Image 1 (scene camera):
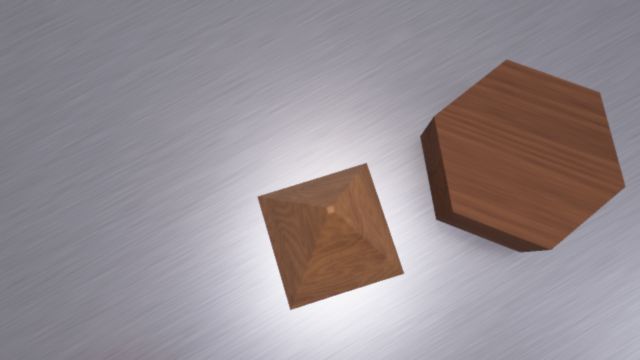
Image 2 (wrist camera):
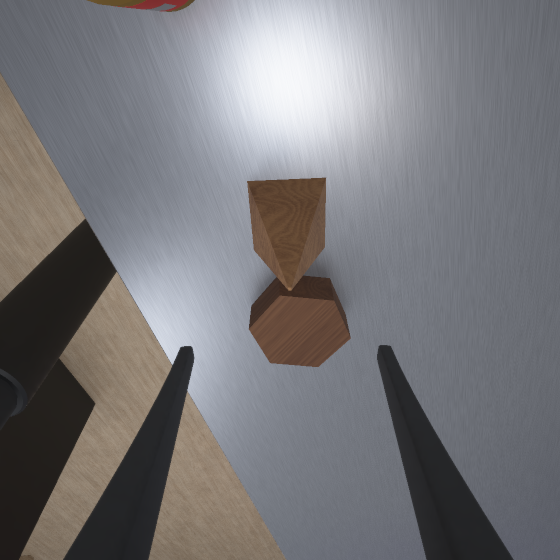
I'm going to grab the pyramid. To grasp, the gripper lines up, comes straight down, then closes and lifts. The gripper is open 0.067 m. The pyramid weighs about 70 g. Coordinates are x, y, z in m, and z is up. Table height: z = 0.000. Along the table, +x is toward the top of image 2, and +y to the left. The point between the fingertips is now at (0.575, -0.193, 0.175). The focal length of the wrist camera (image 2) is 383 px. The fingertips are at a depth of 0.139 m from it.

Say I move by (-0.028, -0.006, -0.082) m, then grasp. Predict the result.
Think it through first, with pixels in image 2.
Open fingertips: (237, 286) and (352, 286)
Their height above the table: 0.093 m
Way in: clear.
The fingers overlap it by 0.006 m from their tips.
Width at the pads: 0.005 m
Once gripped, the pads press on it about 15° from head-on.
Weight: about 70 g
Center of mass: (288, 230), 0.001 m horizontally from the middle of where it's gripped
The pads can hold that.
Answer: It's held firmly, and lifts cleanly.
